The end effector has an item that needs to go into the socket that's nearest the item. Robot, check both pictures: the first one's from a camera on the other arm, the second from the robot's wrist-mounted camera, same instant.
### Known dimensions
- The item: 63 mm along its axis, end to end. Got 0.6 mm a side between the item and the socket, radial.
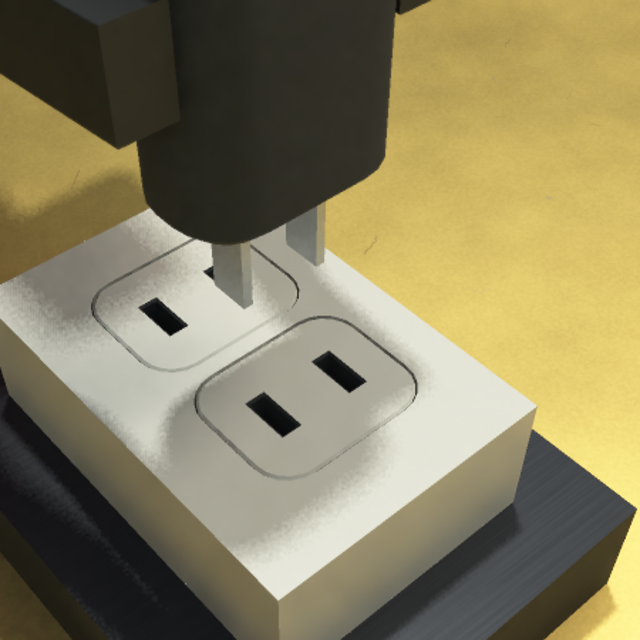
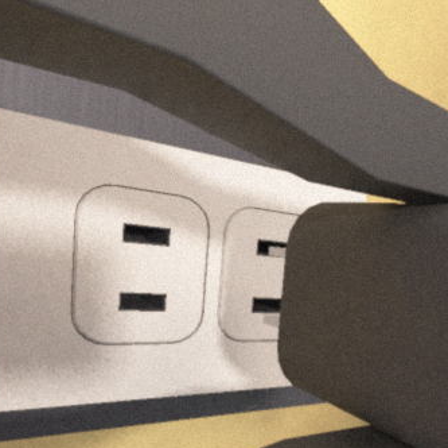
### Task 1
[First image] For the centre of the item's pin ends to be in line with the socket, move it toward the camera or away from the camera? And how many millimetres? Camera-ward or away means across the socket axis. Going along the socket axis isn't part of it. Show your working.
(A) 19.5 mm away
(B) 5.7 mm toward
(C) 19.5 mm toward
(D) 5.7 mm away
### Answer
The first image: tip at (270, 275), socket at (306, 392)
The second image: tip at (280, 285), socket at (271, 277)
Let g be the gap along the axis, d the offset away from the first image's camera, and s the offset to the right in the first image
s ≈ -4.9 mm
In the first image it looks 15.9 mm out along the axis: 0.67 g + 0.75 d + 0.02 s = 15.9
In the second image it looks 1.9 mm out along the axis: 0.48 g - 0.75 d + 0.46 s = 1.9
Solving: g = 17.5 mm, d = 5.7 mm
Answer: B
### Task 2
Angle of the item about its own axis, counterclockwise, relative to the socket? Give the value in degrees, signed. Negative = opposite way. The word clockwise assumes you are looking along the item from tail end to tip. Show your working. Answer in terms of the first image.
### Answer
Across its tip, its midline runs from (229, 299) to (309, 252)
Matched to the socket, that would run from (229, 299) to (309, 252)
So it's rolled about 0°
Answer: 0
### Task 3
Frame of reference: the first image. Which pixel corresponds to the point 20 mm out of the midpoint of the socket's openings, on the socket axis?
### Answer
(307, 290)
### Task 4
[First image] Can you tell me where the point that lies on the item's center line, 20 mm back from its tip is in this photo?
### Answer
(266, 152)
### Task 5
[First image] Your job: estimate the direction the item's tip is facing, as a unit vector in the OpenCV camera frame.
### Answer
[0.00, 0.65, 0.76]
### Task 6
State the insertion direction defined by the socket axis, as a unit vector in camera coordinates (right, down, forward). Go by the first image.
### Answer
[0.00, 0.65, 0.76]
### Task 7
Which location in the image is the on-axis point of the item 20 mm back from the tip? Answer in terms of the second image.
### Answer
(341, 301)
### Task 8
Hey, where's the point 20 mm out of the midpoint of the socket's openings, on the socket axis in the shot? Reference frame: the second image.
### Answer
(321, 289)
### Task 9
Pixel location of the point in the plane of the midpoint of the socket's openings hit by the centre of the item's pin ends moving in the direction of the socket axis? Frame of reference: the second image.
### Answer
(239, 275)
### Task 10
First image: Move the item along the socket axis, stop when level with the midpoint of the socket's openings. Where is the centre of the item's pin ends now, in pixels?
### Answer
(272, 363)
